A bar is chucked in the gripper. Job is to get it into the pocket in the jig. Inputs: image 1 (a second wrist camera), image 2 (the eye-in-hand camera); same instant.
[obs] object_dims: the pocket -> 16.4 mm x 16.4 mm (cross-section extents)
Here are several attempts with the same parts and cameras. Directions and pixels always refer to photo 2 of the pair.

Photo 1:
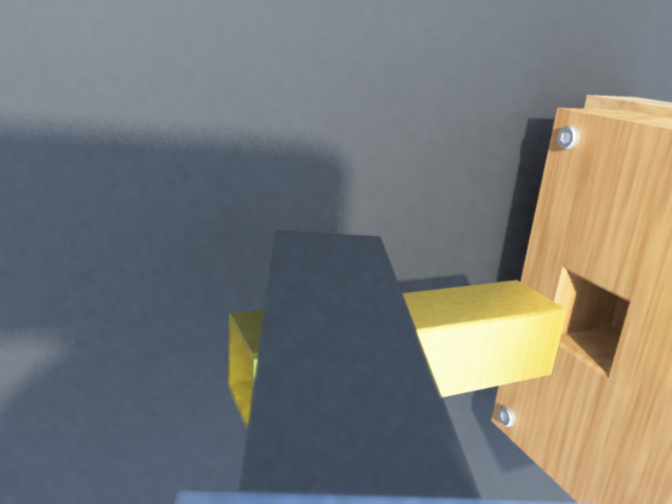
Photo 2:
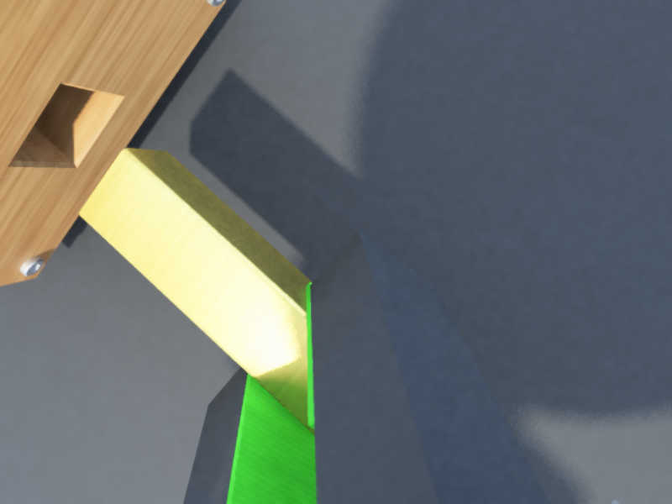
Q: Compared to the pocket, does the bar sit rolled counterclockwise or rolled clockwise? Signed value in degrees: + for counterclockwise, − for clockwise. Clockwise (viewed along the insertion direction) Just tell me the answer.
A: 0
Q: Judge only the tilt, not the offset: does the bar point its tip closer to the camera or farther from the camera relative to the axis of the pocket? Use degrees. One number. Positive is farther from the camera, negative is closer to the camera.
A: 0
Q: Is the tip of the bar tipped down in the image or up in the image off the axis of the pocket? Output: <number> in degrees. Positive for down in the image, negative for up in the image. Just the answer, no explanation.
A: 0
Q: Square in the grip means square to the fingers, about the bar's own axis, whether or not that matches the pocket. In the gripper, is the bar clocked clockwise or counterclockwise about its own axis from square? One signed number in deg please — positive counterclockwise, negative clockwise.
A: 0
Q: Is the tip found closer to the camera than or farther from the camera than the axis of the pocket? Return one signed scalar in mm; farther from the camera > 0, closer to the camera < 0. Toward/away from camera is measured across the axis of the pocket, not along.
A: 0.6
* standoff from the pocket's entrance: 14.3 mm

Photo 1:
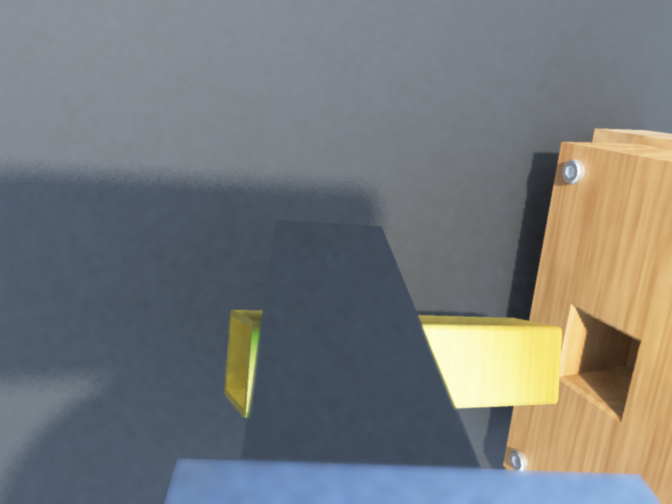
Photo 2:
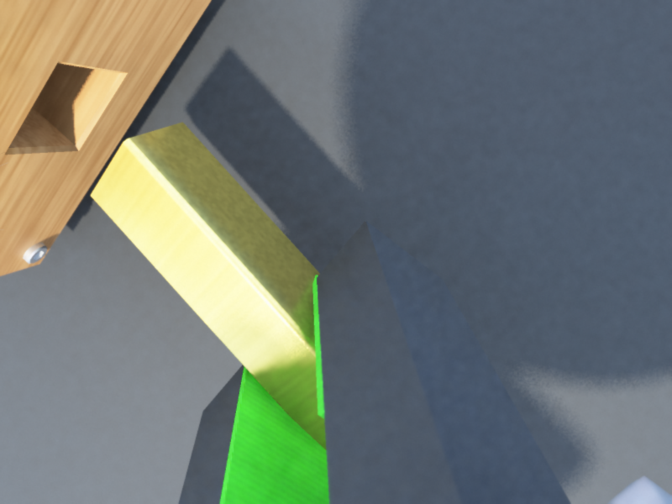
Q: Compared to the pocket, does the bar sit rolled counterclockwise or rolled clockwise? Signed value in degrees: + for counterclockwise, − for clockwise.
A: 16
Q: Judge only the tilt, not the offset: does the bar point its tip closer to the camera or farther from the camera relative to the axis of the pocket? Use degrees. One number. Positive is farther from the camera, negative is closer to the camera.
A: -3
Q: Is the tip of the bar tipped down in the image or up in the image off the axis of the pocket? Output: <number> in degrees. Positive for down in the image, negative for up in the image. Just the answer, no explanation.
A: -6
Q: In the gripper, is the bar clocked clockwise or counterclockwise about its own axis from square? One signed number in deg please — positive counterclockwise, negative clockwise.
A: 20
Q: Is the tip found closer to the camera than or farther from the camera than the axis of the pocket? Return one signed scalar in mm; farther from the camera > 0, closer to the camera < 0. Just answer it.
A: 3.8
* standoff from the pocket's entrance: 12.6 mm

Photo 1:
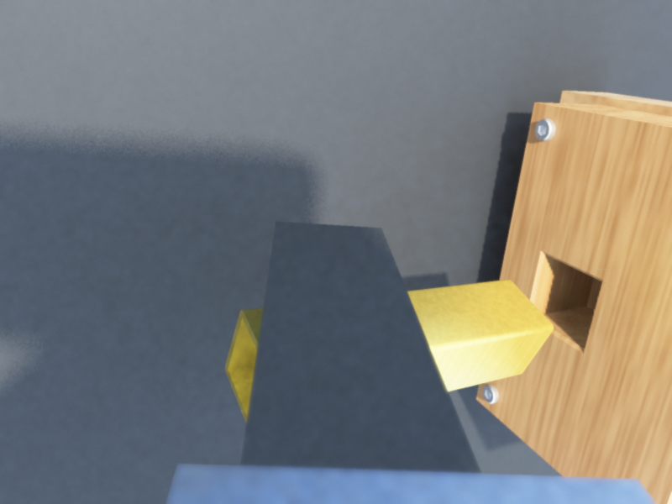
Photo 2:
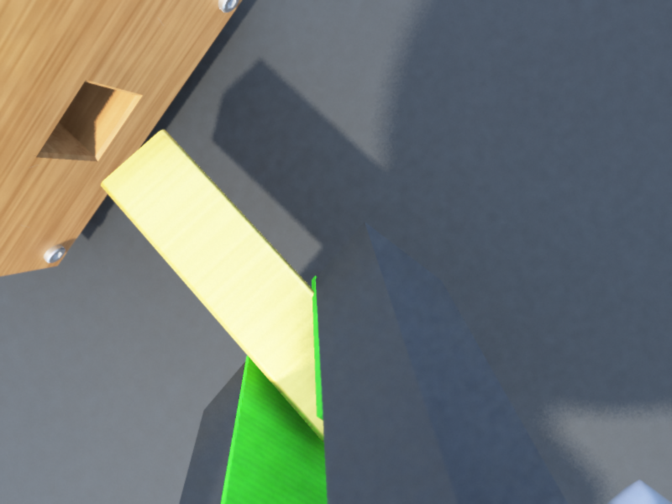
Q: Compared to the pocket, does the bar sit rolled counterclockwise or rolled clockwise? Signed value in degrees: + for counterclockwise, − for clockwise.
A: -19
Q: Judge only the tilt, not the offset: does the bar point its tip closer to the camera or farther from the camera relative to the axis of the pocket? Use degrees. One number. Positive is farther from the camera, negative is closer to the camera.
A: 3
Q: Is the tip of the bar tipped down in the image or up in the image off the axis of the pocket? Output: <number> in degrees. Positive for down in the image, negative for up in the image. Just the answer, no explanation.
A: -5
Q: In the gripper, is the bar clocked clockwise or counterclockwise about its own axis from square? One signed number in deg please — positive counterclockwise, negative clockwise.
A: -19
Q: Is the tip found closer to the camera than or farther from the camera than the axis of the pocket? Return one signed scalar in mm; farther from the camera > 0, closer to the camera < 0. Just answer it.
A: -4.1
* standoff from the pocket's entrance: 16.9 mm

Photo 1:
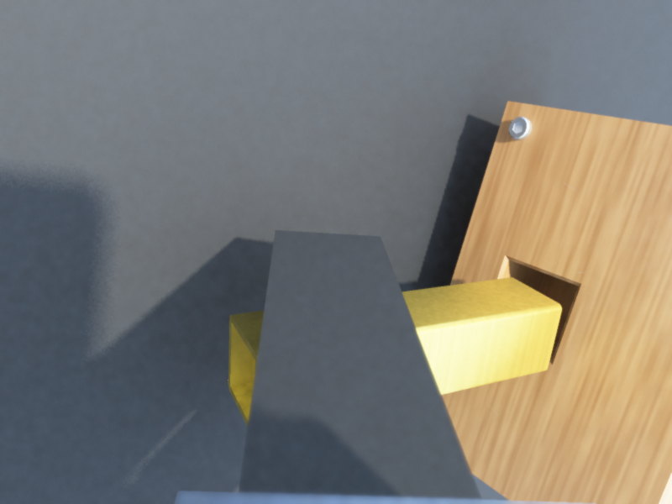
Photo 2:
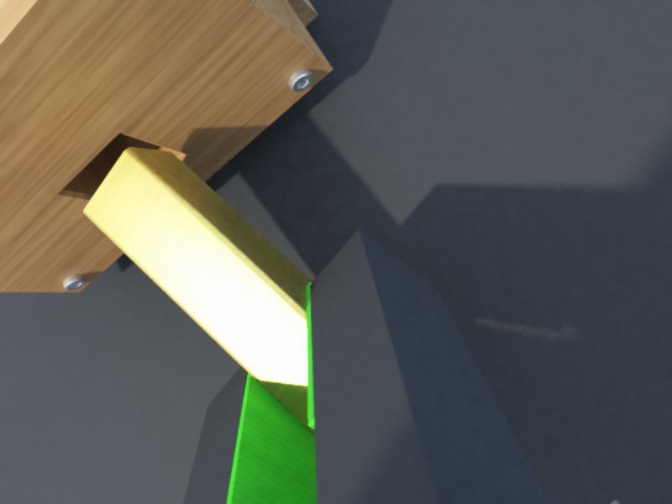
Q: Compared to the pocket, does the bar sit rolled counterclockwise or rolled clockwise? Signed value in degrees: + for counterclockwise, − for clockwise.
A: -2
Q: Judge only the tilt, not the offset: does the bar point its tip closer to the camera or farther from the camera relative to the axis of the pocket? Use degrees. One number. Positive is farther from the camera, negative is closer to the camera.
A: -5
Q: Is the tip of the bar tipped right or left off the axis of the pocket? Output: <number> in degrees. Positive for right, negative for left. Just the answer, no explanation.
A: -19
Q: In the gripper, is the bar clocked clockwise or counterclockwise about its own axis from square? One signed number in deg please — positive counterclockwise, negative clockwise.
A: 0
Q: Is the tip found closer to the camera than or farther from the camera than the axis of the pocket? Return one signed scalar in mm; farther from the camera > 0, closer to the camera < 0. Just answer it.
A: -3.5
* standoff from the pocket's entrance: 4.1 mm
